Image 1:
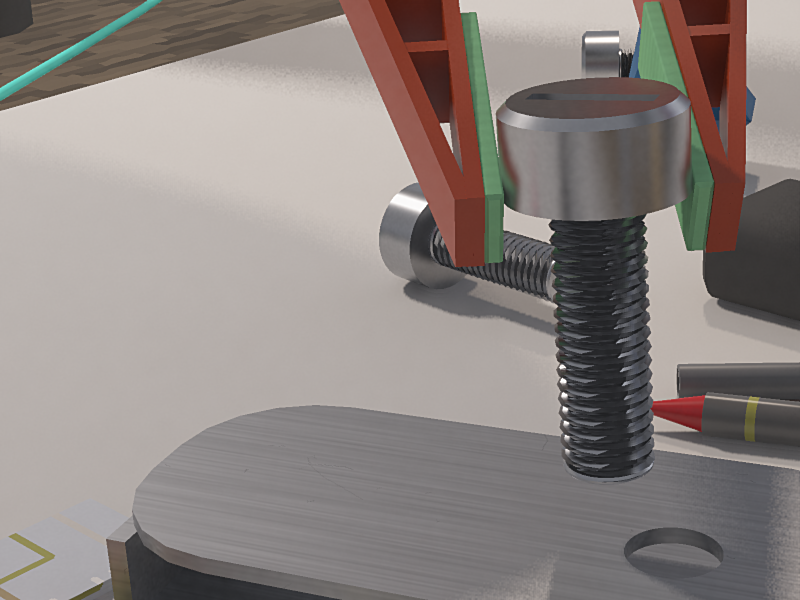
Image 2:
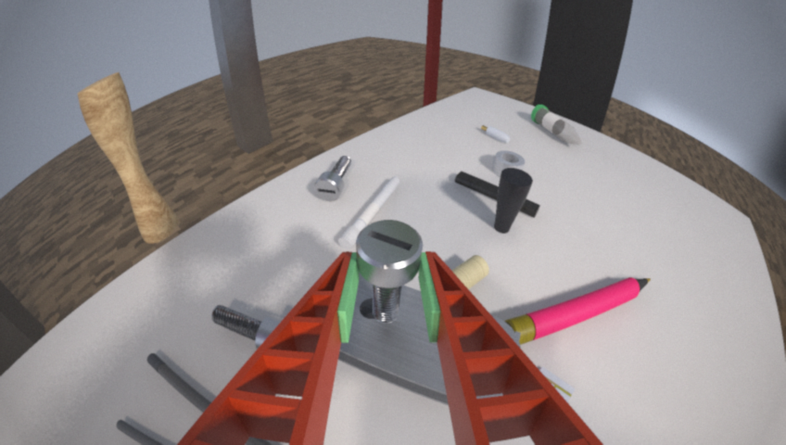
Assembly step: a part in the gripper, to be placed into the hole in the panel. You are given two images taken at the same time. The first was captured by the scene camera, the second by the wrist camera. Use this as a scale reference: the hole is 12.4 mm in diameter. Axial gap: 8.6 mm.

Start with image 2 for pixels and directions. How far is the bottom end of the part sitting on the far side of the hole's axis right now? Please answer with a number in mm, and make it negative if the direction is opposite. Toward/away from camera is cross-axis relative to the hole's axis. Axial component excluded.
-8
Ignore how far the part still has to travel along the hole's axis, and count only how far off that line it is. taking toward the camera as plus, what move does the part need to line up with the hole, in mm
-8 mm
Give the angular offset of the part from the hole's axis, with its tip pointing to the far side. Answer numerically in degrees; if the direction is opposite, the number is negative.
1
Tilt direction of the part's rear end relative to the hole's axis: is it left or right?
right
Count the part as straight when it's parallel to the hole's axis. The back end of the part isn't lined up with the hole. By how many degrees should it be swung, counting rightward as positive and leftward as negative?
-2°
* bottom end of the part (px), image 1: (608, 465)
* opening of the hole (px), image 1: (673, 552)
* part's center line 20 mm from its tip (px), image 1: (601, 320)
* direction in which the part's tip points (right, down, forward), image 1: [0.09, 0.93, 0.35]
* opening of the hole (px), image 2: (371, 308)
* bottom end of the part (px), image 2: (385, 312)
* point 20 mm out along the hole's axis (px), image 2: (369, 284)
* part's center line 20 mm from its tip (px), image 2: (387, 288)
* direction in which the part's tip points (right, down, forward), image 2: [-0.04, 0.73, 0.68]
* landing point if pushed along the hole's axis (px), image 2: (385, 322)
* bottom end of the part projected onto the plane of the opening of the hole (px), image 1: (608, 524)
